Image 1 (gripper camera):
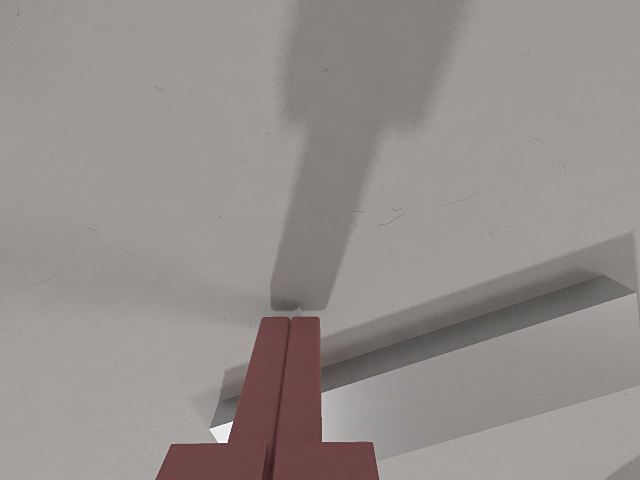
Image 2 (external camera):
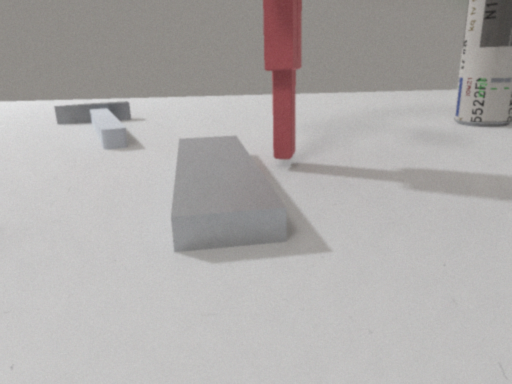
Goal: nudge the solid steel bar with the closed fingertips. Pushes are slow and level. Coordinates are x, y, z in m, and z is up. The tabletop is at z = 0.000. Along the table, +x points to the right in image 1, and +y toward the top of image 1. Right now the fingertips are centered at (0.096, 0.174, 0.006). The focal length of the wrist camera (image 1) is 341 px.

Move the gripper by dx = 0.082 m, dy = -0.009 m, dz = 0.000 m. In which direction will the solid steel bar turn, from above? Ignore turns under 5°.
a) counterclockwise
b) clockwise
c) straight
b
